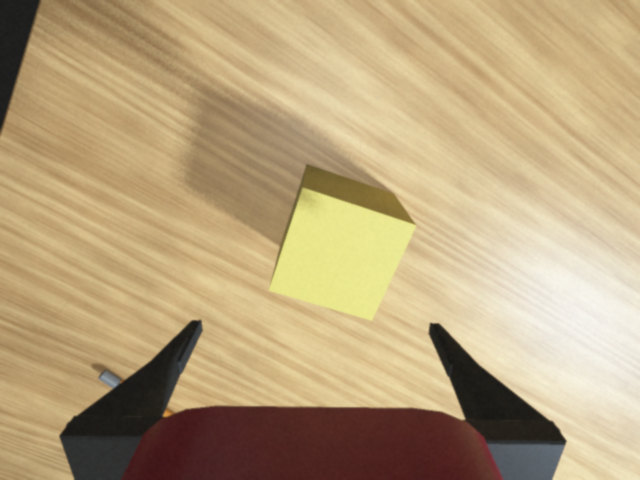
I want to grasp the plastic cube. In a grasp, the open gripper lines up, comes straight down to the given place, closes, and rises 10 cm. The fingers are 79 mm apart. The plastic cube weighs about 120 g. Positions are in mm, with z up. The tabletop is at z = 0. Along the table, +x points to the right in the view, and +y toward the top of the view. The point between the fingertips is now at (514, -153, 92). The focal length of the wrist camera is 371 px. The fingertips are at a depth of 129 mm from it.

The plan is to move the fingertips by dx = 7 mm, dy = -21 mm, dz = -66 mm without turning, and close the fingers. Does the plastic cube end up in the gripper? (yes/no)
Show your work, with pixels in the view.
Open fingertips: (256, 284) and (404, 286)
Their height above the table: 27 mm
Way in: clear.
The fingers overlap it by 25 mm from their tips.
They only catch its edge, so the first finger pushes it aside.
Answer: no

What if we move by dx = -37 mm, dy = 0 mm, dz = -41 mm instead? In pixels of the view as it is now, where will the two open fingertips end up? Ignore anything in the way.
(145, 271) and (321, 273)

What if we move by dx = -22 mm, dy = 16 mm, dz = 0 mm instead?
(131, 284) and (369, 287)
